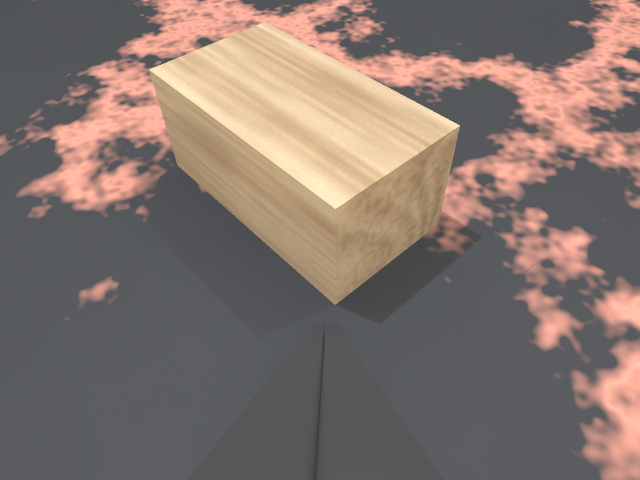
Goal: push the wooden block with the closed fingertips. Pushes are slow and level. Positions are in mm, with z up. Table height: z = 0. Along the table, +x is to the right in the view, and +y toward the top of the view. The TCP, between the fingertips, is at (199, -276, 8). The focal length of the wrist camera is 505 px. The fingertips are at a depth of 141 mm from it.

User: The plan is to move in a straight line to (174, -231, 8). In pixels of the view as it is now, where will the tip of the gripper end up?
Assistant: (250, 218)

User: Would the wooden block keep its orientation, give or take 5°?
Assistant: Yes
